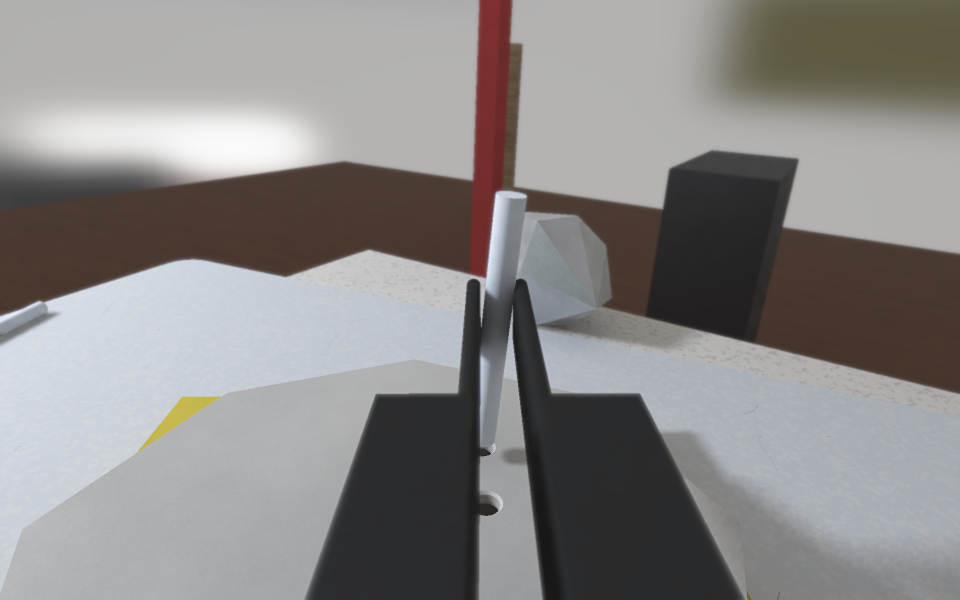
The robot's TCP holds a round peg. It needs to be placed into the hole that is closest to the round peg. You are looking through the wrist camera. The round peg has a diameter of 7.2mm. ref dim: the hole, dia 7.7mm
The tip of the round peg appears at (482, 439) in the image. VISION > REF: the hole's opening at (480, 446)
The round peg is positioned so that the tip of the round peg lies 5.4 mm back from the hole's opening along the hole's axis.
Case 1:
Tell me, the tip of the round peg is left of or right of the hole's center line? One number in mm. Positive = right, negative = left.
0.4
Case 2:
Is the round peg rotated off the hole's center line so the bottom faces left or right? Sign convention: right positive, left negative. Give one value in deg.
-3
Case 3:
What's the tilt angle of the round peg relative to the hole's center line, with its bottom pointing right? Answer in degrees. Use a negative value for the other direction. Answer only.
-3
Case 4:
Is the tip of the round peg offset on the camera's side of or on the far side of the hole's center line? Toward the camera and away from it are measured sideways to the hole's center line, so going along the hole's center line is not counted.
camera's side
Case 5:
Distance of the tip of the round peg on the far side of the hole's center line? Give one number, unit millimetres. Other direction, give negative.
-3.9
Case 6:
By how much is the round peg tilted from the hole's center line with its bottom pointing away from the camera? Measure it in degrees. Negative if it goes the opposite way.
1
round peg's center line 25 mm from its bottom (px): (491, 360)
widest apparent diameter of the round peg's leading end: 26 px
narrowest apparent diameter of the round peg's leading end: 16 px
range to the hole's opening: 16.9 cm
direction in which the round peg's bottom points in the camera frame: [-0.10, 0.91, 0.39]
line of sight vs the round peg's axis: 53°
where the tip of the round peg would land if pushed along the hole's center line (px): (481, 455)
